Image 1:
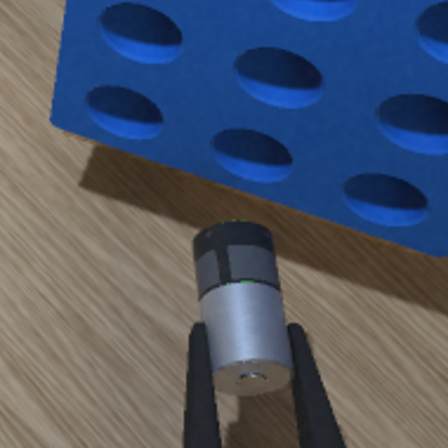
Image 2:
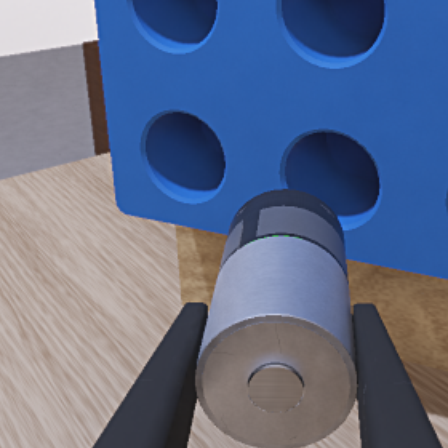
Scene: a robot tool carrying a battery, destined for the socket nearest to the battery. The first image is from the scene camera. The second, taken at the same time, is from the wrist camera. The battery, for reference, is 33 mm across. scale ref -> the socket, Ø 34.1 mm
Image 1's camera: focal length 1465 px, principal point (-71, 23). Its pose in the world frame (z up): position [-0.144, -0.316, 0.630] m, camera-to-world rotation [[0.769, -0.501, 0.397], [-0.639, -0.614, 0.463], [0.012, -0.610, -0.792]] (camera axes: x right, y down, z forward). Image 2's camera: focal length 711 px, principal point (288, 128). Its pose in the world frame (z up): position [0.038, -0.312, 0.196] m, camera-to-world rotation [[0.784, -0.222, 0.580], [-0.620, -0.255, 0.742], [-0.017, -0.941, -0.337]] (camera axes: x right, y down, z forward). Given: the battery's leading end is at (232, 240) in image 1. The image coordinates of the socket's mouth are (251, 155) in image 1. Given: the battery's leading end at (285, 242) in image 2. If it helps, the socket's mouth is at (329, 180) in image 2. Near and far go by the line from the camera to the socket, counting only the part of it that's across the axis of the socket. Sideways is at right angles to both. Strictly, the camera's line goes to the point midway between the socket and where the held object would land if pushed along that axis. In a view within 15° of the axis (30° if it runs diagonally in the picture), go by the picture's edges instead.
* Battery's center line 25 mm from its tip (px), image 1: (239, 295)
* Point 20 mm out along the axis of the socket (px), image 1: (239, 192)
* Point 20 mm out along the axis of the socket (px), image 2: (307, 205)
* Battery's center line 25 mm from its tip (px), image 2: (282, 289)
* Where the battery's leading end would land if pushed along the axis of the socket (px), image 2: (338, 183)
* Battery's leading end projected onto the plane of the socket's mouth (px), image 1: (258, 158)
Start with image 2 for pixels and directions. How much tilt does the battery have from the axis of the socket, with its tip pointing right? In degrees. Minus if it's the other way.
-17
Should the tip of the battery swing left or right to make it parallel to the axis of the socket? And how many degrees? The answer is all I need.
17° right
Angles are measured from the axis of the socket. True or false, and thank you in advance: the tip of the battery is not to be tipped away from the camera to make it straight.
True
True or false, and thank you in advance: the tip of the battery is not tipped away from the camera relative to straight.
False
